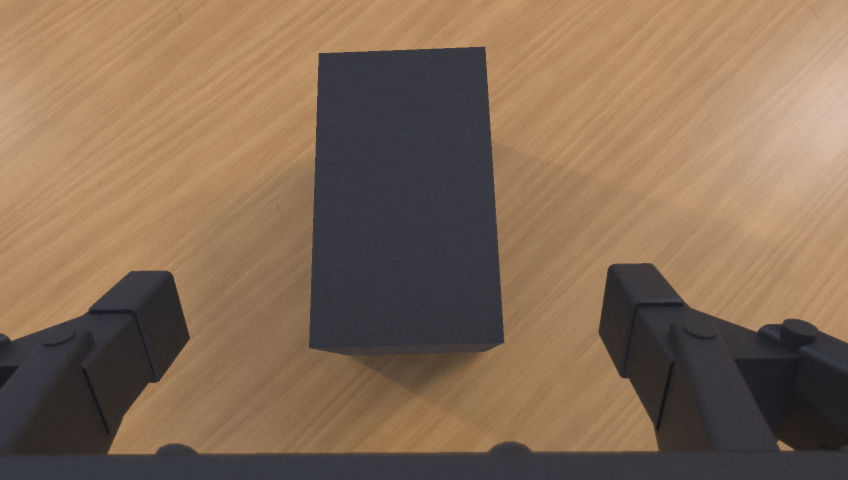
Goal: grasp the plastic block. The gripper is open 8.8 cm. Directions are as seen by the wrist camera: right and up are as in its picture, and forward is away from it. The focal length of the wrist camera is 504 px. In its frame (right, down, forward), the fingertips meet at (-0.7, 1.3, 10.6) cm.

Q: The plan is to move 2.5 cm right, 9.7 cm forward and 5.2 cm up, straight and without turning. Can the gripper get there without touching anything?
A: No

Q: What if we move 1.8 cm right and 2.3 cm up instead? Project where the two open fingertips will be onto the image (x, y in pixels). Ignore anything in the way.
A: (267, 199) and (688, 191)

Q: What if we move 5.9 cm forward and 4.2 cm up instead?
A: (268, 154) and (537, 148)

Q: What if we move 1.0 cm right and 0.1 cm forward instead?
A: (231, 305) and (648, 300)

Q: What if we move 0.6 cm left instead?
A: (155, 306) and (573, 300)
